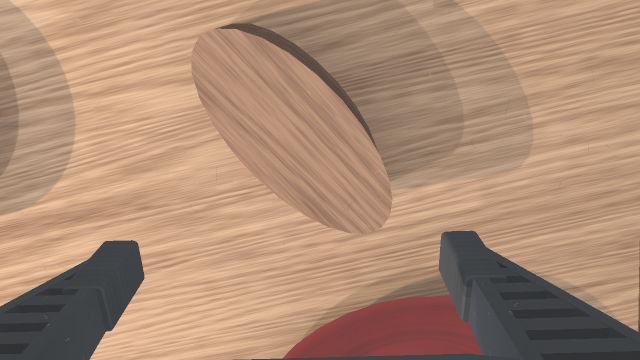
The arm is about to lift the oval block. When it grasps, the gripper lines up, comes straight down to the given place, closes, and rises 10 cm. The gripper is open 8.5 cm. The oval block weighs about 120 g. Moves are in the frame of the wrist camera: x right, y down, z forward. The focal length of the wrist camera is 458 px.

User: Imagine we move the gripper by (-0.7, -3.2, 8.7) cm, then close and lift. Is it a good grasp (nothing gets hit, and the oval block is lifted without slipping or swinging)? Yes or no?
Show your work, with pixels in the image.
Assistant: Open fingertips: (198, 160) and (376, 155)
Their height above the table: 2.9 cm
Way in: a finger hits the oval block at (382, 178).
Answer: No

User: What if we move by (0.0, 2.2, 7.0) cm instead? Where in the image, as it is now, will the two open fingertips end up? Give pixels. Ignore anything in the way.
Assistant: (203, 281) and (397, 275)

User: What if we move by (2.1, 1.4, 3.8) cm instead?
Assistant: (239, 279) and (469, 272)

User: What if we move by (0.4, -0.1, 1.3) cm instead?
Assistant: (169, 250) and (439, 242)

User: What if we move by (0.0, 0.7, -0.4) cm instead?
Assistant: (136, 289) and (443, 280)

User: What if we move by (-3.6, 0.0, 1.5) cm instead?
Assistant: (46, 251) and (313, 244)

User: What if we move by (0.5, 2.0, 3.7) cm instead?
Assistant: (195, 296) and (428, 289)

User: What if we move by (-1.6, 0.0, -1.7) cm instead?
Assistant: (52, 271) and (394, 262)
